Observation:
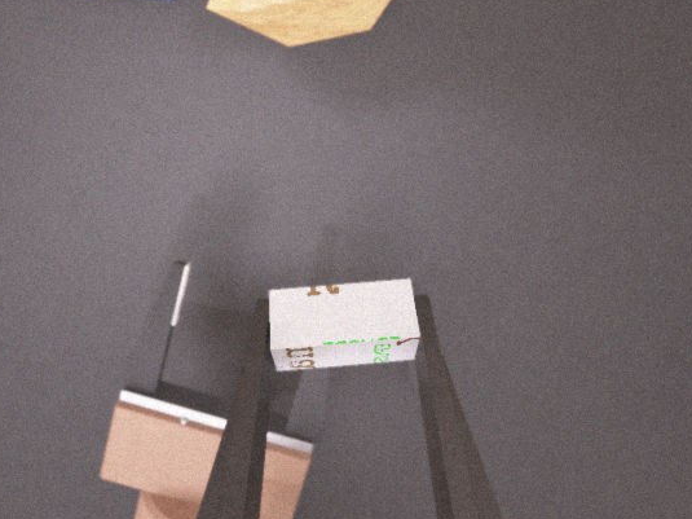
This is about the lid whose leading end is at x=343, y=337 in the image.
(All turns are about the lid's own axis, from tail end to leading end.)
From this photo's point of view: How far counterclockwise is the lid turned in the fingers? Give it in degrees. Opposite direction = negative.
3.6
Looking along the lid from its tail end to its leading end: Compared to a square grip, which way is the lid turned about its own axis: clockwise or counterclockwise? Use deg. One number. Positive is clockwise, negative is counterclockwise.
-3.6
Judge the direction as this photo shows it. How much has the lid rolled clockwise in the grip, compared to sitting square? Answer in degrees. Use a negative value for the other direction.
-3.6
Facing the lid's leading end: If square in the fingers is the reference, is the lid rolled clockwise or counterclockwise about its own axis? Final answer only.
clockwise
